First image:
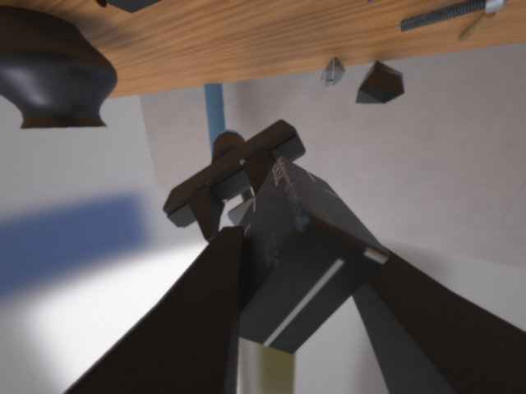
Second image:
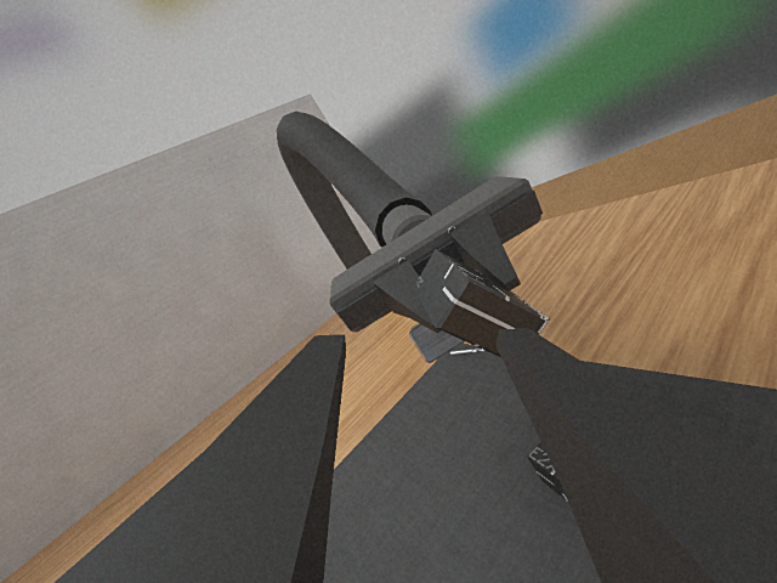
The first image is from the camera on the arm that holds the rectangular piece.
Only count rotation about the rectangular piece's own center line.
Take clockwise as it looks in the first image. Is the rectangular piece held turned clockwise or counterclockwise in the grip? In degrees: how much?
Clockwise, 30.8 degrees
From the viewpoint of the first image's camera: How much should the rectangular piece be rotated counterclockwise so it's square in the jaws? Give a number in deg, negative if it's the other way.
30.8
